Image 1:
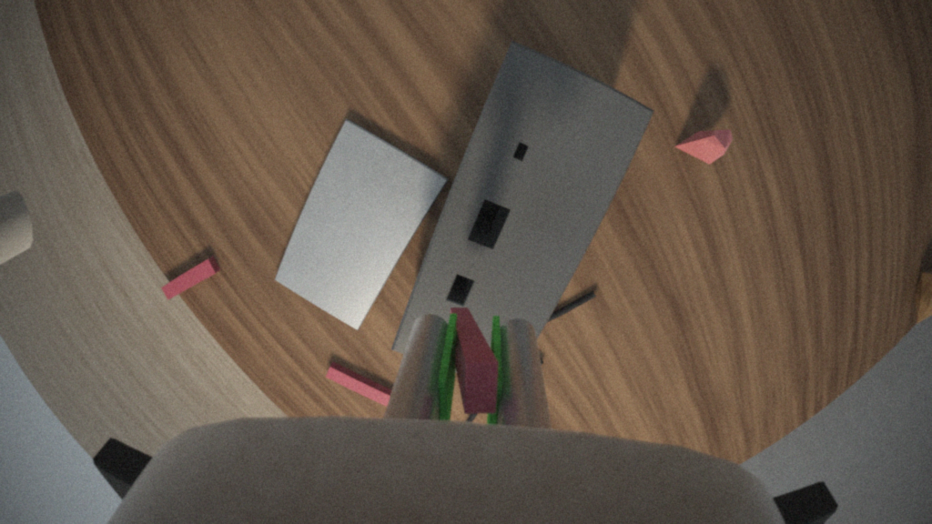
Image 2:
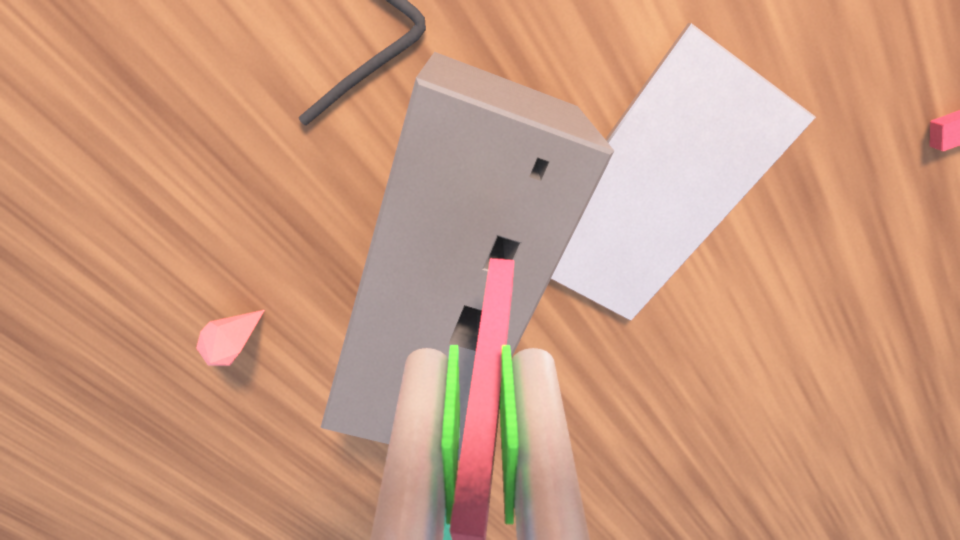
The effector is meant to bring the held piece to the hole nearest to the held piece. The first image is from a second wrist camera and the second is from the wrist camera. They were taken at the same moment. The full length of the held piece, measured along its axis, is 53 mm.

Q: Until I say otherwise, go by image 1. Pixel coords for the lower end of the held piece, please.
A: [458, 322]

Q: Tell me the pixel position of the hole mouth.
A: [460, 290]

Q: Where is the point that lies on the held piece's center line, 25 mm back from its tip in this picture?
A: [466, 344]

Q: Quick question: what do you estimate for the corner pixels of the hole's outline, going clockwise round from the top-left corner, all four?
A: [457, 274], [474, 281], [463, 305], [446, 299]

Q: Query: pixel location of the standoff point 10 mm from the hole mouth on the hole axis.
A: [457, 305]

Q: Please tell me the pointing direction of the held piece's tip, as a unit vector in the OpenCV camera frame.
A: [-0.09, -0.07, 0.99]

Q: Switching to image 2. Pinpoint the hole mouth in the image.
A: [501, 256]

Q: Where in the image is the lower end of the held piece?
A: [501, 272]

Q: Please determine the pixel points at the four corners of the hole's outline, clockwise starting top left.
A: [497, 236], [520, 243], [505, 275], [483, 268]

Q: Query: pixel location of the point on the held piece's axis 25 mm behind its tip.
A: [488, 375]

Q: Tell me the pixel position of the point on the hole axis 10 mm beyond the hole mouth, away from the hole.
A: [503, 277]

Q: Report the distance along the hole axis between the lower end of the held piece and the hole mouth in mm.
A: 14 mm

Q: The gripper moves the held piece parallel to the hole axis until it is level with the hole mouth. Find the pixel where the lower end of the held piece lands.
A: [499, 243]

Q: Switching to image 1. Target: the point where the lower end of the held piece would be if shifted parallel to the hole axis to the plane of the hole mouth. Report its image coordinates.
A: [461, 300]

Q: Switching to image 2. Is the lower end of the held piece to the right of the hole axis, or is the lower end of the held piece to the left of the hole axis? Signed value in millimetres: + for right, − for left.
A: 0

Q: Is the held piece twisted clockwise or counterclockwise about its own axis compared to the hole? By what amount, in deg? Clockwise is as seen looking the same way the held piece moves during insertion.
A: 20 deg counterclockwise

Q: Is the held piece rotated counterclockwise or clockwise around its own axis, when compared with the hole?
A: counterclockwise

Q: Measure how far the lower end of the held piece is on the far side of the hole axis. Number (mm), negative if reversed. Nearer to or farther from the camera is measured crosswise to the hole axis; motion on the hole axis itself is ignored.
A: -3

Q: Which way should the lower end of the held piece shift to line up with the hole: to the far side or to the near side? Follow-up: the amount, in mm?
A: 3 mm to the far side

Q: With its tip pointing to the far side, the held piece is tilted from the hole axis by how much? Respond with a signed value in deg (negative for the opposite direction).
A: -20

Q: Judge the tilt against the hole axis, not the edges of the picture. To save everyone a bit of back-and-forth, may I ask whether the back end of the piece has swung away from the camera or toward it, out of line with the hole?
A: Away

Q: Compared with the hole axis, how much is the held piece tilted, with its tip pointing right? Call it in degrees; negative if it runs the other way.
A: +9
